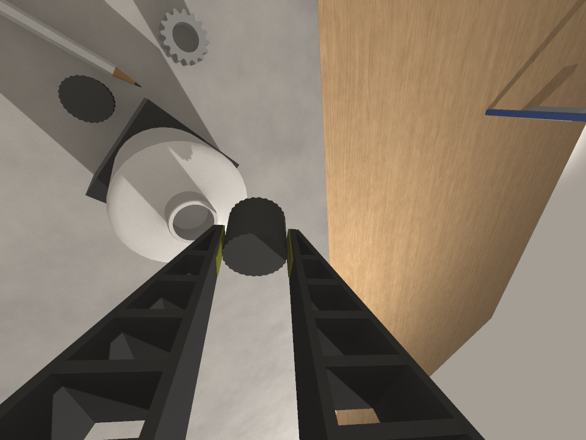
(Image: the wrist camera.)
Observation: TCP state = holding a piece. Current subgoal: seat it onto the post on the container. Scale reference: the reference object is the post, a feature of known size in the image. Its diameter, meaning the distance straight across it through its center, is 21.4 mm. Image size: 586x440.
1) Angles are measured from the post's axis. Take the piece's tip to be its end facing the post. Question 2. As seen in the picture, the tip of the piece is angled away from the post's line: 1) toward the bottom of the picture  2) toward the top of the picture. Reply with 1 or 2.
2
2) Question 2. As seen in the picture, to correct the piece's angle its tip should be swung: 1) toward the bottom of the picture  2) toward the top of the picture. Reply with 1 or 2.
1
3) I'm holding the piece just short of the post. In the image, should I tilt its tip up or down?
Down
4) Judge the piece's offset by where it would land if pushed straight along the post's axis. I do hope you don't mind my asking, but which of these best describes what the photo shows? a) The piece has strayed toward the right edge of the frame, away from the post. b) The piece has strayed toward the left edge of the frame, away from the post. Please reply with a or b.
a
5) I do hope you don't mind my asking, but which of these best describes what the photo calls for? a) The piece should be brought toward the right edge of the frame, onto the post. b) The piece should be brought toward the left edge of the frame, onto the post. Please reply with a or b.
b
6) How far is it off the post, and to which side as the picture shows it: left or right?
26.5 mm to the right
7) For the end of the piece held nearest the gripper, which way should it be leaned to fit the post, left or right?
right
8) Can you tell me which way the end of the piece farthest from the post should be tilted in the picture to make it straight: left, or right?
Right
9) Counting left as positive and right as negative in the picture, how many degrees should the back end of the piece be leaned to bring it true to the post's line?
-26°
